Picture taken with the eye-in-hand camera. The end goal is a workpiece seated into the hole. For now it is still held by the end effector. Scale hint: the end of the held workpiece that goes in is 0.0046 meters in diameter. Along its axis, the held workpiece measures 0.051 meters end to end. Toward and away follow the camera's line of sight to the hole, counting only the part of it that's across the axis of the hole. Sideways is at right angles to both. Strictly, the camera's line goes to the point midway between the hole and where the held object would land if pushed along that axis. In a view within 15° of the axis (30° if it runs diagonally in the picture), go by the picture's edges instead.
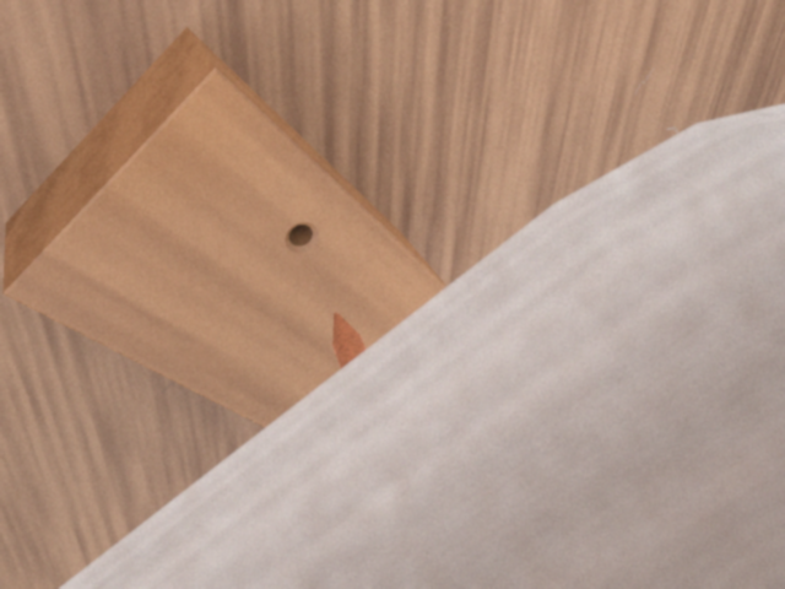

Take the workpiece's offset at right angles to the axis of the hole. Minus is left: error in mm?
-2.0 mm
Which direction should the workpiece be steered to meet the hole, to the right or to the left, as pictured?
It should be steered to the right.
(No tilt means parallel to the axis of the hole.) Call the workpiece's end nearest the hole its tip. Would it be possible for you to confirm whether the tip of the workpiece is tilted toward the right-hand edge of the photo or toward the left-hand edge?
It is tilted toward the right-hand edge.
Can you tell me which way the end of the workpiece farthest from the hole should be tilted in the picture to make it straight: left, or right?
Right
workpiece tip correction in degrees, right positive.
-7
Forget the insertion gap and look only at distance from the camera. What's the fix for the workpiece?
Move it away from the camera.
